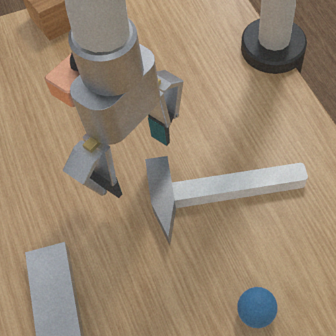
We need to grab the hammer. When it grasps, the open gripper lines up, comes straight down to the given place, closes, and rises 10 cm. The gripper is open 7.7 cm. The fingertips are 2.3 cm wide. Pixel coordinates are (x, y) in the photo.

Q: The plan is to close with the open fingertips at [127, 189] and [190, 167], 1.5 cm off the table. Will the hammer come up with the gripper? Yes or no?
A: Yes
